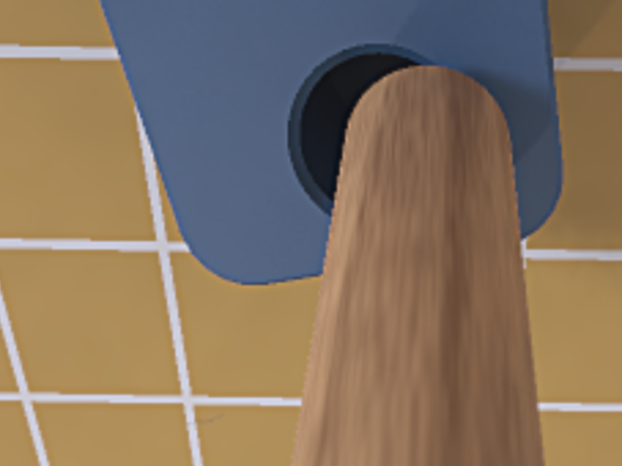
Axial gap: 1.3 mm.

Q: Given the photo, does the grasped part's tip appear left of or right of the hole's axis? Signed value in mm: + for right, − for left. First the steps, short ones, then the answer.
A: Tip at (428, 146), hole at (380, 144)
Gap along the axis ≈ 1.3 mm
Pushed straight in, it lands at (428, 143)
Its miss has a component of 47.2 px right
Scale that way ≈ 6.75 px/mm
Offset = 47.2 / 6.75 = 7.0 mm
So: 7.0
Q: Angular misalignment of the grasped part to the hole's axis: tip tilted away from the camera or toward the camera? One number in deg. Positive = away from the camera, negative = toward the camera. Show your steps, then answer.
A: If it were straight, the grasped part would be seen about 19° from end-on
It's seen about 23° from end-on
Its rear end leans 23 - 19 = 4° away from the camera, so its tip points toward the camera
So: -4
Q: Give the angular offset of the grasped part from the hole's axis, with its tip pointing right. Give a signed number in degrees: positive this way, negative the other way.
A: 0
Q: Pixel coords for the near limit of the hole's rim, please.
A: (386, 56)
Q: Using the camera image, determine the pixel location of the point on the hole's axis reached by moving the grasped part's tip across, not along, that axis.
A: (380, 147)
